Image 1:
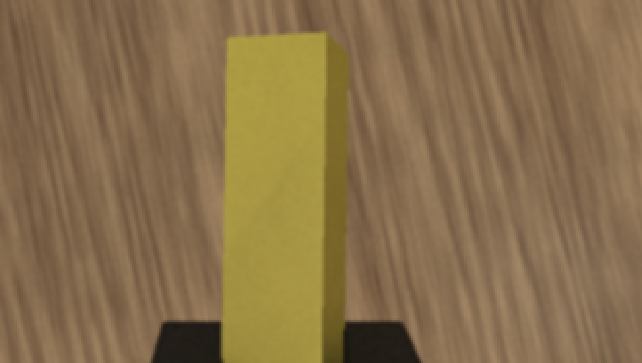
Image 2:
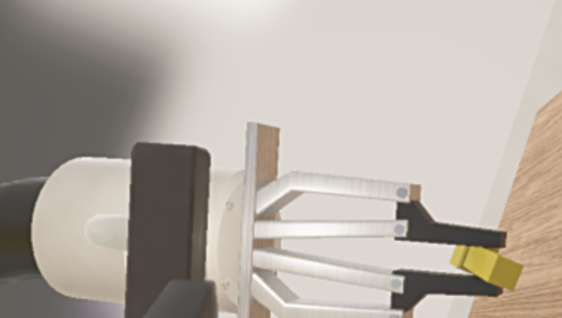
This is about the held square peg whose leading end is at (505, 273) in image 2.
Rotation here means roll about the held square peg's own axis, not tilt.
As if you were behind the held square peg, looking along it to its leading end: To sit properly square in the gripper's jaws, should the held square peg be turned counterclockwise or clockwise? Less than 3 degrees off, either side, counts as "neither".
Clockwise

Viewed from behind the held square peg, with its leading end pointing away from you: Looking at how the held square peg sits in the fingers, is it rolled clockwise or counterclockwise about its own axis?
Counterclockwise

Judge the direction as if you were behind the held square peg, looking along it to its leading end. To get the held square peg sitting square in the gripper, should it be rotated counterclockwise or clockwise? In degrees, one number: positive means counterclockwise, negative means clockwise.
-18.2

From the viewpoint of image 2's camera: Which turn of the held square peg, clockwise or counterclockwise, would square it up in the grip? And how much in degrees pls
Counterclockwise, 18.2 degrees
